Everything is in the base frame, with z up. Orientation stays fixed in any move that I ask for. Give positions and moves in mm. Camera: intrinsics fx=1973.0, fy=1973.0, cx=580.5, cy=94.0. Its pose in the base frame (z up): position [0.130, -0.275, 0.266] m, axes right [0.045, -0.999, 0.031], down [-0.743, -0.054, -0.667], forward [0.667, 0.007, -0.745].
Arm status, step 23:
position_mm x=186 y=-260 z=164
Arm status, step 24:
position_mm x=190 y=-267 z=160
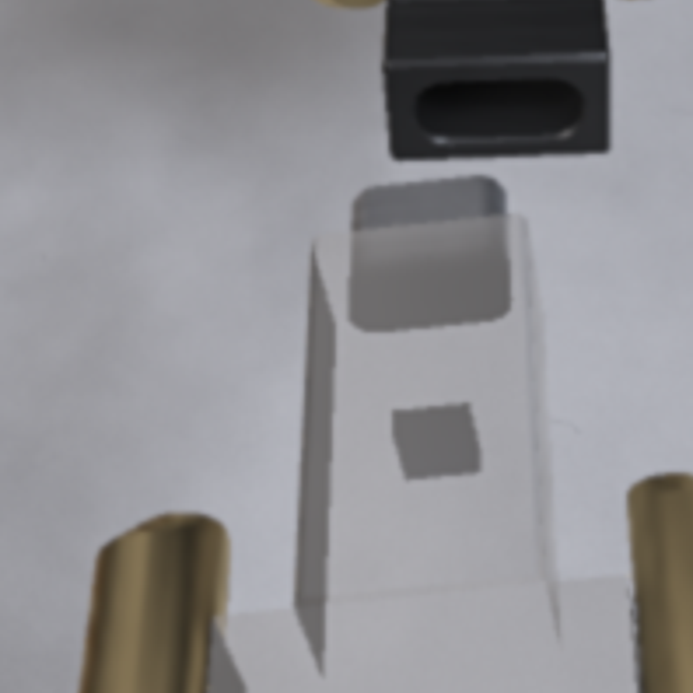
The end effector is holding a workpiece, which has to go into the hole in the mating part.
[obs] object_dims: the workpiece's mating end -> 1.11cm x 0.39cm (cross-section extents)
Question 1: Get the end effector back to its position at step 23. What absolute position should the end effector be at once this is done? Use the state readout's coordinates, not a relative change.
x=186 y=-260 z=164
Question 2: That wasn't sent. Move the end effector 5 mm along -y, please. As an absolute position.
x=190 y=-272 z=160
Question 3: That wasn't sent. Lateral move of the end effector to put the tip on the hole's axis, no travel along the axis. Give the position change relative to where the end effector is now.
x=1 y=-5 z=2
